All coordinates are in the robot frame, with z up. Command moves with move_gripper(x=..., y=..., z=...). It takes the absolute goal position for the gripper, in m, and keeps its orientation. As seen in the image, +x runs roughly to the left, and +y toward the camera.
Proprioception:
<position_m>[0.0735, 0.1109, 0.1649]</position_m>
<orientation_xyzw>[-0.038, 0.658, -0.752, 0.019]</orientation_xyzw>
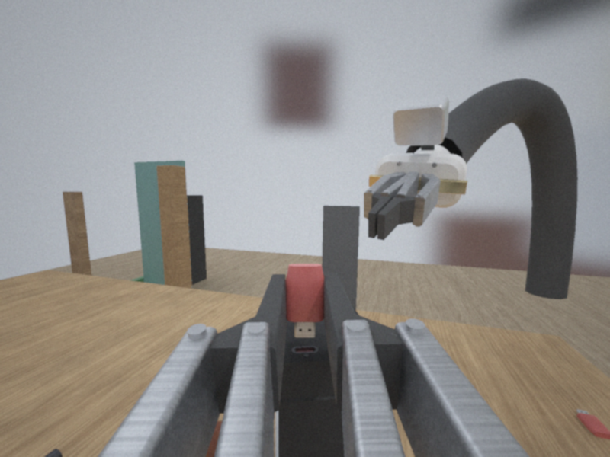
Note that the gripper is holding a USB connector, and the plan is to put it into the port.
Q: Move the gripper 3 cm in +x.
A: move_gripper(x=0.1035, y=0.1109, z=0.1649)
